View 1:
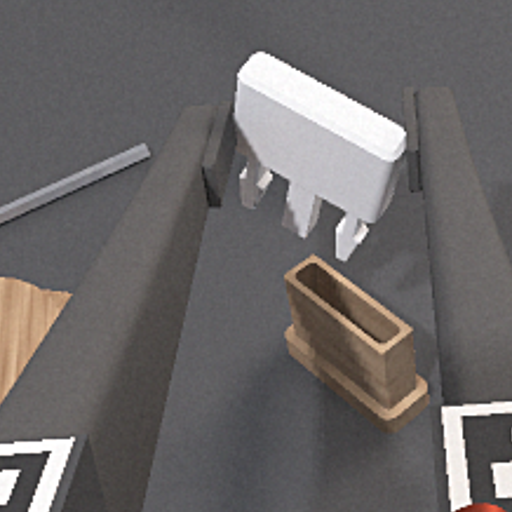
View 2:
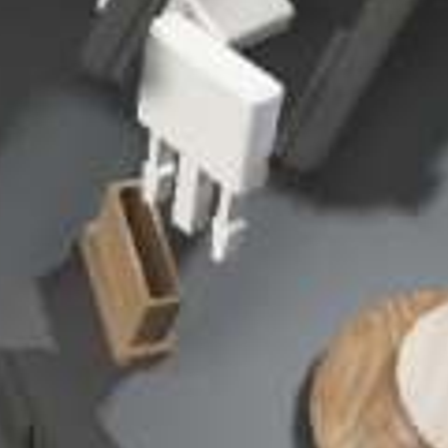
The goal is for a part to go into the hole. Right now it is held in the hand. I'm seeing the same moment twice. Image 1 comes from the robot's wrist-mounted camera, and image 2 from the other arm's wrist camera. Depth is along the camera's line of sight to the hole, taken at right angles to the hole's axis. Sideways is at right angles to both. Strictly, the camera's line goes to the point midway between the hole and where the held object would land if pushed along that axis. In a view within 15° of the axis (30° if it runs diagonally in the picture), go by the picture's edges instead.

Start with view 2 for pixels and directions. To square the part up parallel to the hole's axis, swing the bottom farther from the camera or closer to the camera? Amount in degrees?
Farther, 15°
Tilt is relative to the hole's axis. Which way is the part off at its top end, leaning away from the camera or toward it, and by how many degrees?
Away from the camera, 15°
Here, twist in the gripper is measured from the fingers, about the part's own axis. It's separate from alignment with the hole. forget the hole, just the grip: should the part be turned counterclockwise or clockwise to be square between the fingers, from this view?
counterclockwise
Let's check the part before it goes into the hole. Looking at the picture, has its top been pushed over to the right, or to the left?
Left
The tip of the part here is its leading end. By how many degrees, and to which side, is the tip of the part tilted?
12° to the right
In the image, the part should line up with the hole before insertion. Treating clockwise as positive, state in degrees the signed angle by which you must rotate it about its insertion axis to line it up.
+19°
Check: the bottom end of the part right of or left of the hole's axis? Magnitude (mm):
Right, 6.4 mm
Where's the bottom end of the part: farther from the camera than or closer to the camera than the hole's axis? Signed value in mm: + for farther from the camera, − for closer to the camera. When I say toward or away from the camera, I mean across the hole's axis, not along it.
-4.9
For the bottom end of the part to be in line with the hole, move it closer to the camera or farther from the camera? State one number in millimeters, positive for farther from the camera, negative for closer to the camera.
4.9
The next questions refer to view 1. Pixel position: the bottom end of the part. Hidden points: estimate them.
[298, 225]
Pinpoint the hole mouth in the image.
[346, 302]
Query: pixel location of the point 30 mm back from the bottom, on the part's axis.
[320, 127]
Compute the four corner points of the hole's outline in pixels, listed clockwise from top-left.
[291, 275], [312, 260], [403, 329], [382, 346]
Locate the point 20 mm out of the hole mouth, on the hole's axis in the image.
[335, 227]
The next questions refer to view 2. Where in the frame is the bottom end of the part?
[189, 225]
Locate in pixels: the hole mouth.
[146, 241]
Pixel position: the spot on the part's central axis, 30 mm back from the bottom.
[208, 86]
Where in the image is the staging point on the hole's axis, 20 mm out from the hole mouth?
[169, 184]
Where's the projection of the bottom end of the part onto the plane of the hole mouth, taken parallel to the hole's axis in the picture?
[168, 272]
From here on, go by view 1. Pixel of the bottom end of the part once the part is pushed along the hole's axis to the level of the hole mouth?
[310, 288]
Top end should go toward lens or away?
away
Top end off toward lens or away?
toward
